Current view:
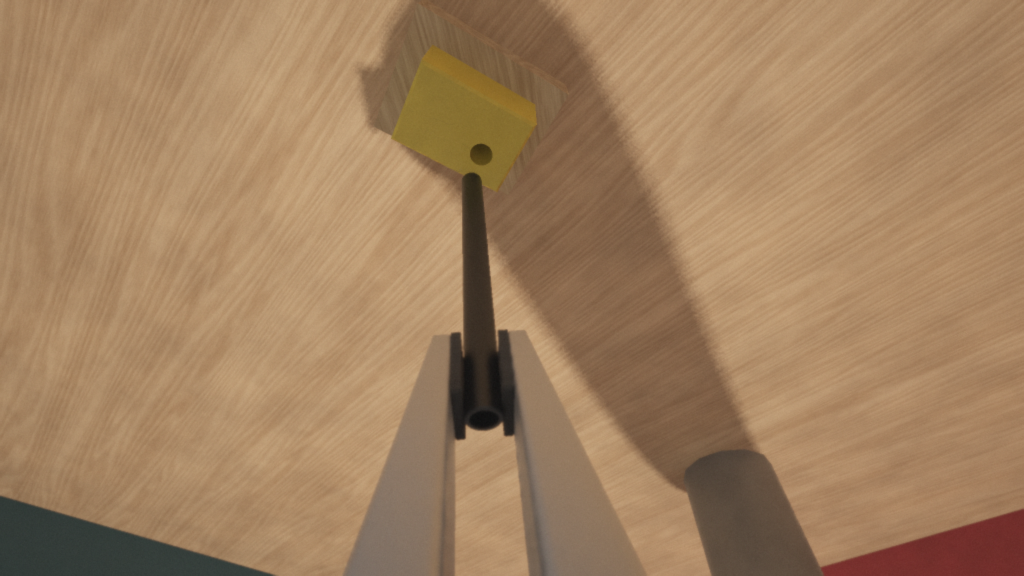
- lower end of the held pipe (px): (471, 182)
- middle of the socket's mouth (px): (481, 154)
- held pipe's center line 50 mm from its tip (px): (475, 259)
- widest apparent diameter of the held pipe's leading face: 20 px
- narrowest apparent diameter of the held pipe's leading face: 19 px
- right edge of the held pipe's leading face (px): (481, 183)
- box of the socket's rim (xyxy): [469, 143, 492, 165]
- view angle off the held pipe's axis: 24°
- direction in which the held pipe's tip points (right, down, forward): [-0.09, -0.61, 0.79]
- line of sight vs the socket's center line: 23°
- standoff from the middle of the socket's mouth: 9 mm
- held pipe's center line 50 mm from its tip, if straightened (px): (456, 261)
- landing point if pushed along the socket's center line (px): (473, 171)
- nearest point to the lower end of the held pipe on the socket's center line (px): (479, 164)
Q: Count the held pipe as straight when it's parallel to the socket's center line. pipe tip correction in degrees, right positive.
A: 6
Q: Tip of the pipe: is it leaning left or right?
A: Left.
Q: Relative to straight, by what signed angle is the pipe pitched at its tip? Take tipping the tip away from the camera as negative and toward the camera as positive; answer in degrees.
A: -2°
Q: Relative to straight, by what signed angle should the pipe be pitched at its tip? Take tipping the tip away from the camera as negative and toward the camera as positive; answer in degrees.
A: +2°
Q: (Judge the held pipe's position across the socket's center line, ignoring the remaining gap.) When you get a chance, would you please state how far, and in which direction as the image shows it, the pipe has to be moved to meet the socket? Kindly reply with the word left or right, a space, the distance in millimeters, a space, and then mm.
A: right 2 mm
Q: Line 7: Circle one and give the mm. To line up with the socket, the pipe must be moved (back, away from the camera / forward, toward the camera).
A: Forward, toward the camera, 7 mm
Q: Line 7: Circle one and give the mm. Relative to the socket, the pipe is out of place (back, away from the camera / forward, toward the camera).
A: Back, away from the camera, 7 mm
